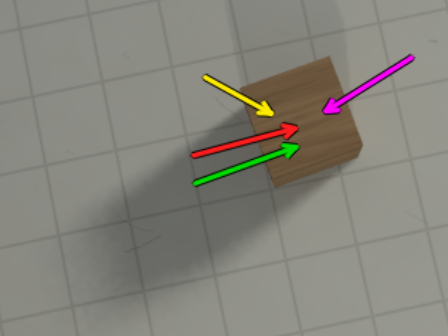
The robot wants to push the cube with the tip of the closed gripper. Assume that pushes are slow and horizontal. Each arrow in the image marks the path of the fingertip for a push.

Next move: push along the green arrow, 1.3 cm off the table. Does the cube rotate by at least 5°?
Yes
